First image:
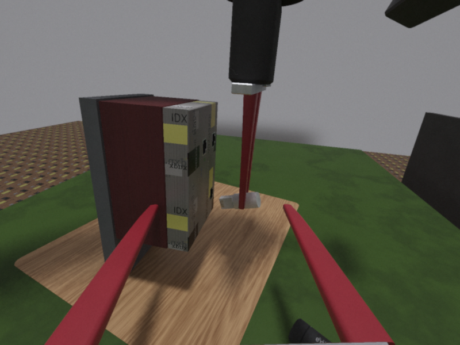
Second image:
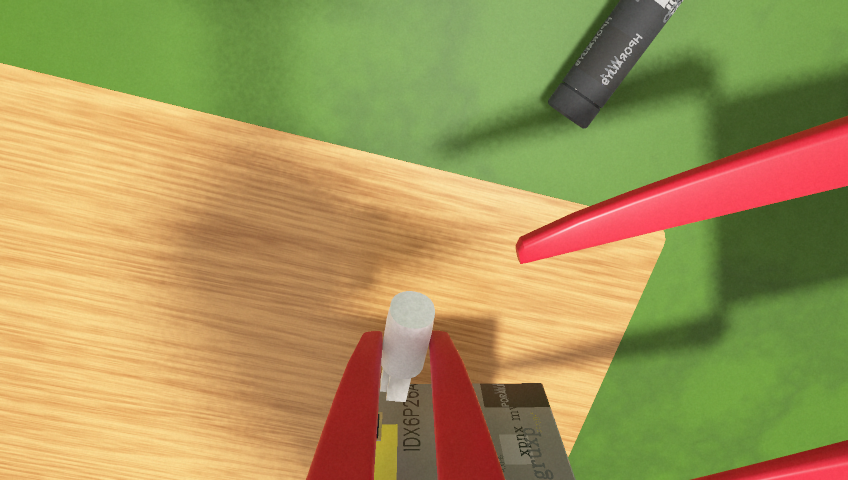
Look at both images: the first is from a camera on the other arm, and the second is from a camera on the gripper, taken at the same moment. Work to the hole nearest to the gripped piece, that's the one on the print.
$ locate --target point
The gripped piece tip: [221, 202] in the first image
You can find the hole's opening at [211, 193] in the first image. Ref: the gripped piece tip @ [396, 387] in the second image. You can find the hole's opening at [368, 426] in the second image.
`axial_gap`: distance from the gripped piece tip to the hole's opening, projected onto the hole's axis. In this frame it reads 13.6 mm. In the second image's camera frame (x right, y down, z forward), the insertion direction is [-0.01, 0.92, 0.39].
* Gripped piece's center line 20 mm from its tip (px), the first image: [239, 201]
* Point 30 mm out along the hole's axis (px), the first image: [239, 197]
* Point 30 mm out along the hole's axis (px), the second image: [365, 352]
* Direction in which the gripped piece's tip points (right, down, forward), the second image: [-0.15, 0.74, 0.65]
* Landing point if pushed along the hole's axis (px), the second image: [396, 419]
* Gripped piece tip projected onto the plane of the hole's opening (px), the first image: [208, 200]

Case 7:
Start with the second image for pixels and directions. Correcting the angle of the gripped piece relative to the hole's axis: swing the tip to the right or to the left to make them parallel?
Right

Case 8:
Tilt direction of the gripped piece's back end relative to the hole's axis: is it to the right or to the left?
Right

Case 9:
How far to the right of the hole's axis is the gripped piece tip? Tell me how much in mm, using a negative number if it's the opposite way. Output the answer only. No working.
9.9

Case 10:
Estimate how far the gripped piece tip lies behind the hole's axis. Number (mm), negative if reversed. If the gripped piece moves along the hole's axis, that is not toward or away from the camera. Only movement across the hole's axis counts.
3.0

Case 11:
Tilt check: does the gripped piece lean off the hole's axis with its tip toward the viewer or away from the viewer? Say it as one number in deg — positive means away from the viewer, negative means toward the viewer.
19

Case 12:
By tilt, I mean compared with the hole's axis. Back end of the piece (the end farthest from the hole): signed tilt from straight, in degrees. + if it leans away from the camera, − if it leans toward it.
-19°
